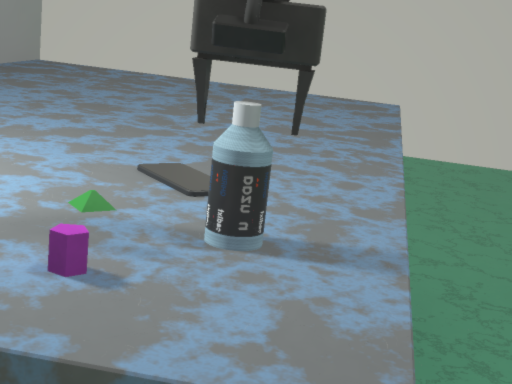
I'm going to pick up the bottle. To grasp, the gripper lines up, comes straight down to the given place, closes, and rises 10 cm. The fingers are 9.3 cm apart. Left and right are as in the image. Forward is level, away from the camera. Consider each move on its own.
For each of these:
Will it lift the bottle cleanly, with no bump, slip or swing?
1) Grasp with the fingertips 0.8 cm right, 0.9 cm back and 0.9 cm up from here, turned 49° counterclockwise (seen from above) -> Yes
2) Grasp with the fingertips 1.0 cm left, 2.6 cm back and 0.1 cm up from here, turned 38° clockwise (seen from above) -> Yes
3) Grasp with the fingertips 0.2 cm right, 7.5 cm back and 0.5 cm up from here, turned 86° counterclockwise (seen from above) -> No
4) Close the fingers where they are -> No
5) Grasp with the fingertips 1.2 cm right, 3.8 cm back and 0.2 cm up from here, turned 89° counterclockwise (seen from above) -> No
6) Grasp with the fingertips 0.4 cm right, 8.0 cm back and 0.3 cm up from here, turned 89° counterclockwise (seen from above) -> No
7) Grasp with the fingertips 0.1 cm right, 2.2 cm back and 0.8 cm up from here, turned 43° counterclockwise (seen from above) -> Yes
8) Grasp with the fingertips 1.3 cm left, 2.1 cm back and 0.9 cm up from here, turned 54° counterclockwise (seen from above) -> Yes
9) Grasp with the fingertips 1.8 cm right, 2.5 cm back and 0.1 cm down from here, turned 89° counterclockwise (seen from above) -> No
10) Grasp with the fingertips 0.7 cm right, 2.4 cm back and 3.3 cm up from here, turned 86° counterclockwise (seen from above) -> No
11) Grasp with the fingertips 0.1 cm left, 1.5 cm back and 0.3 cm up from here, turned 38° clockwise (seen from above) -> Yes
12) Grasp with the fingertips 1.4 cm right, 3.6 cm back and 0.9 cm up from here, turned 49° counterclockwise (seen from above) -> No
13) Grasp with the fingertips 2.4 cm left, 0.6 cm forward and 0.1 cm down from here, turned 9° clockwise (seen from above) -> No
